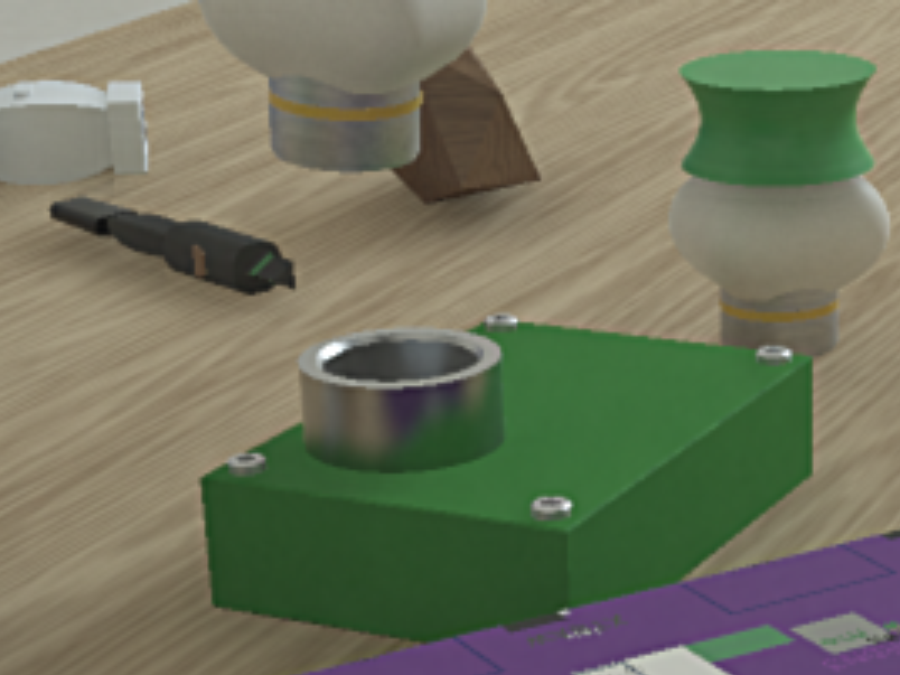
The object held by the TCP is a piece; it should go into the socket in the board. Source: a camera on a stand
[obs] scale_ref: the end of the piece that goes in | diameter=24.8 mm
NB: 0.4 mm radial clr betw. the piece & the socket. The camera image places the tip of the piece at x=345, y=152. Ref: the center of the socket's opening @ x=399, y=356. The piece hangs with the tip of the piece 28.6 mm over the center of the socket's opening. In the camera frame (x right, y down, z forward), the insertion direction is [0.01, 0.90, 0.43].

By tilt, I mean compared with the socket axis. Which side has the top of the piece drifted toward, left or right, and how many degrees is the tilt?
Right, 4°
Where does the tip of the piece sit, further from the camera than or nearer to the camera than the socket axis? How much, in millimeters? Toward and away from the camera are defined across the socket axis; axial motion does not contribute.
23.3 mm further
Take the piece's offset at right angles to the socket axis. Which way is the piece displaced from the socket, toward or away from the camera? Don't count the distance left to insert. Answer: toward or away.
away
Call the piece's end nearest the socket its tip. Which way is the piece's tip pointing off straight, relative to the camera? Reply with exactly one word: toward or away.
away
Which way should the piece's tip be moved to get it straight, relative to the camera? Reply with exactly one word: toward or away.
toward
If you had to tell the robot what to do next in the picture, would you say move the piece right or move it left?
I'd say move it right.
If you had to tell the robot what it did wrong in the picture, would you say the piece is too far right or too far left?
I'd say it's too far left.
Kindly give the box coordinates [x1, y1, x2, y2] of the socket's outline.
[321, 334, 477, 380]
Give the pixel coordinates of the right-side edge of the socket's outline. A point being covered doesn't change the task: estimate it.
x=477, y=352
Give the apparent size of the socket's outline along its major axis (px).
156
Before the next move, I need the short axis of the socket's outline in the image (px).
45
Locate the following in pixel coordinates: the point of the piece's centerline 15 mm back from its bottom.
x=344, y=62
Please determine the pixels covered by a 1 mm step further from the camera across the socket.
1.8
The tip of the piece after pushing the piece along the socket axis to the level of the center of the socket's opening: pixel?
x=357, y=319
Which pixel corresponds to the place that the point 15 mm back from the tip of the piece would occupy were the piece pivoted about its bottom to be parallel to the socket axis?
x=338, y=61
